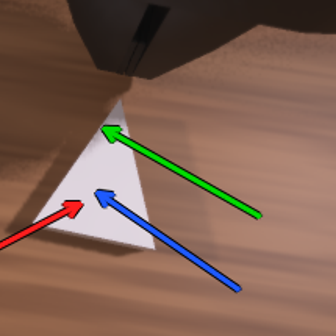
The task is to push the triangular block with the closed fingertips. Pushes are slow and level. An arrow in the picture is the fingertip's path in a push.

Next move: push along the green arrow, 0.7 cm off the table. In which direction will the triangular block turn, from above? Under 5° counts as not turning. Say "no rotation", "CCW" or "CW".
CCW

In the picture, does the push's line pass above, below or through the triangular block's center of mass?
Above it

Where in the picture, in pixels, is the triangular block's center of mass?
(100, 192)

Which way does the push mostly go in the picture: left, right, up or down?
left
